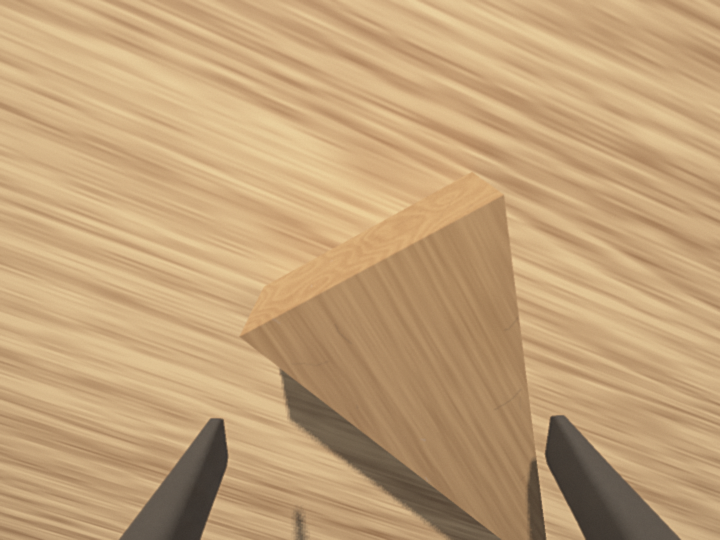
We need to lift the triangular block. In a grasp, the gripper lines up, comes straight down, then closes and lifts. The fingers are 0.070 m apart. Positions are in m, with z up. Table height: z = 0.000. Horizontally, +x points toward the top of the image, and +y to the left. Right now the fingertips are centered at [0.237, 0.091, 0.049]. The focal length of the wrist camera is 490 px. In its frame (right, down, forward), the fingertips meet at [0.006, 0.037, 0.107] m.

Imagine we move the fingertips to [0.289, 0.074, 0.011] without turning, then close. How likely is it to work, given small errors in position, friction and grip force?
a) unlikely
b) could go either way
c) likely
a

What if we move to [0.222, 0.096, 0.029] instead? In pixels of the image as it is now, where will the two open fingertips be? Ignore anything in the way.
[234, 436] and [497, 434]

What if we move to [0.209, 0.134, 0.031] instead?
[97, 479] and [355, 477]

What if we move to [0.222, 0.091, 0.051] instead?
[230, 498] and [541, 496]

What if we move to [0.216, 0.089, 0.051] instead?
[242, 518] and [549, 516]
